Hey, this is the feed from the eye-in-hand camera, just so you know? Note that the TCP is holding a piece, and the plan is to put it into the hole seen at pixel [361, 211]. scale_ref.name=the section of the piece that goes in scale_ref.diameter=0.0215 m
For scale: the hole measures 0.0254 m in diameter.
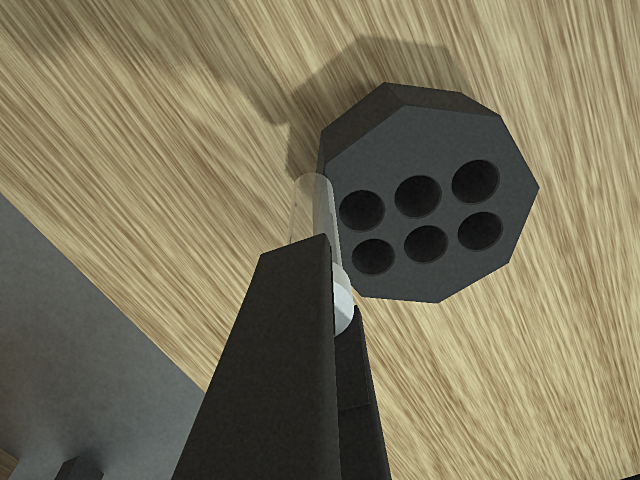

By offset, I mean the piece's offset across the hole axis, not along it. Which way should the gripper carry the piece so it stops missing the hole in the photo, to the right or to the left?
It should carry it to the right.
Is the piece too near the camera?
Yes
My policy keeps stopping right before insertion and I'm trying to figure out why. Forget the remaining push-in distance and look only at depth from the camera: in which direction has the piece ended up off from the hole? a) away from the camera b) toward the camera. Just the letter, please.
b
